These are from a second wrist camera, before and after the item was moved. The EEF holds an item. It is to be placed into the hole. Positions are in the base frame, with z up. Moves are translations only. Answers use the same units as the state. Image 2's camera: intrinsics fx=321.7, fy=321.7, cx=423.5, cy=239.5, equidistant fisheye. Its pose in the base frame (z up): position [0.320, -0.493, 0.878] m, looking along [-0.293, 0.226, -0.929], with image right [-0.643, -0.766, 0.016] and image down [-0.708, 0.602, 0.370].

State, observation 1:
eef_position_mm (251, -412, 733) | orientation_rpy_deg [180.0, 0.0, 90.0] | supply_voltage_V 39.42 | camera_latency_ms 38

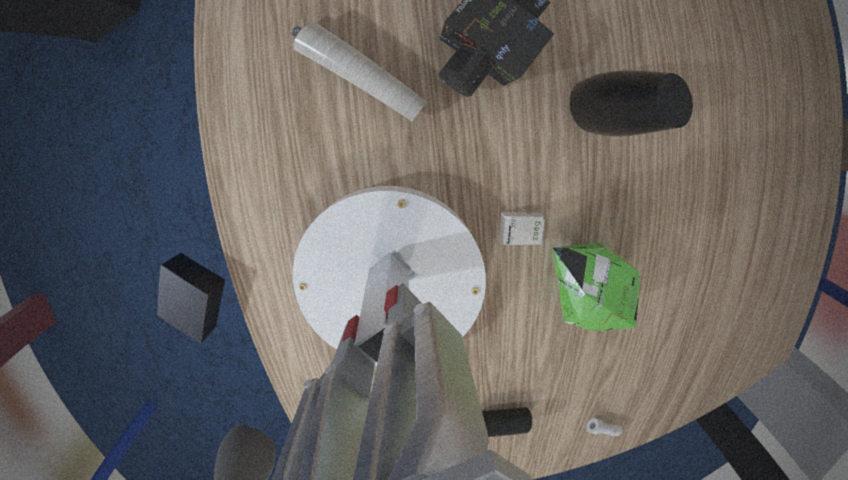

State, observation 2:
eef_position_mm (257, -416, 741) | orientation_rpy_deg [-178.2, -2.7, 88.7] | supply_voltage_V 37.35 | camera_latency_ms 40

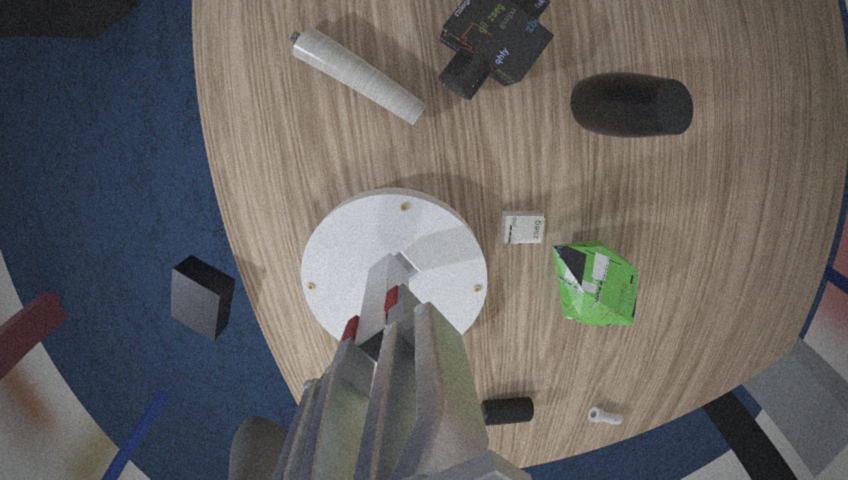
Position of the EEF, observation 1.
(251, -412, 733)

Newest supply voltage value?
37.35 V

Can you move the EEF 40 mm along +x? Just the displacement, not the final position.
(40, 0, 0)
